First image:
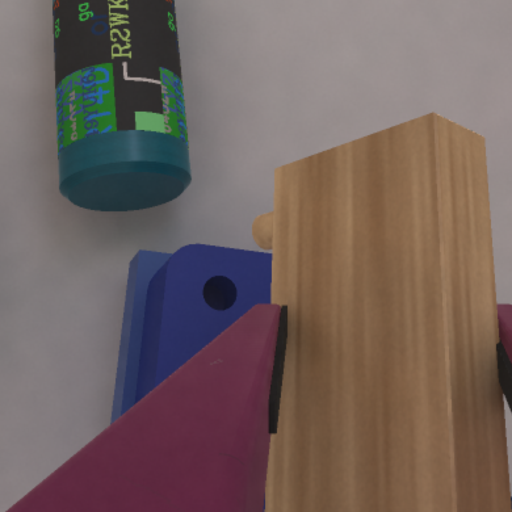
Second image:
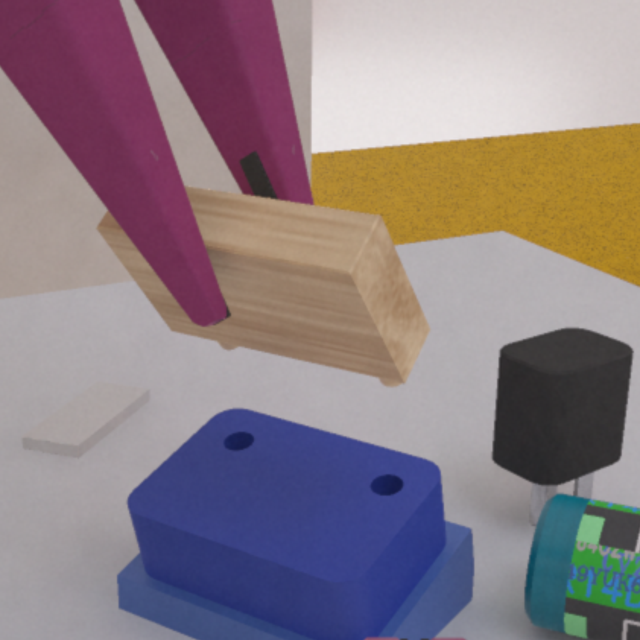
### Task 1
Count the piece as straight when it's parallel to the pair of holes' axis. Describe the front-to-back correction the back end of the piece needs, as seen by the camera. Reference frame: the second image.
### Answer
Leaning away from the camera
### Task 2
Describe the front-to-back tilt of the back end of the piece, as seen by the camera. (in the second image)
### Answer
Leaning toward the camera
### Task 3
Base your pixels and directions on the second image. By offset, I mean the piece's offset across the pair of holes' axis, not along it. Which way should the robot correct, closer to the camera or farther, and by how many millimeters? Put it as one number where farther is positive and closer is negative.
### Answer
+2.7 mm
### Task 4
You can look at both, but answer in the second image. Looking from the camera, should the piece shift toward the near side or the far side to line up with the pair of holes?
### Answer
Far side
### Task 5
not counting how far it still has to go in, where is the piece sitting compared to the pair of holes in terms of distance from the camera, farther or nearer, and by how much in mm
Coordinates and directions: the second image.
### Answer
nearer, 2.7 mm
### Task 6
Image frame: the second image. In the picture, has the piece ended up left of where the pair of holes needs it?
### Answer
No
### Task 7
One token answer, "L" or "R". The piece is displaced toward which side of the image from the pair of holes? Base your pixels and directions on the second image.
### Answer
R
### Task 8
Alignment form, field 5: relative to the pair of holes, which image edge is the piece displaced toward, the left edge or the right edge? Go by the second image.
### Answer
Right edge
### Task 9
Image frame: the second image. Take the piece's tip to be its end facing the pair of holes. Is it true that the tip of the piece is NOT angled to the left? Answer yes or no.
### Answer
yes
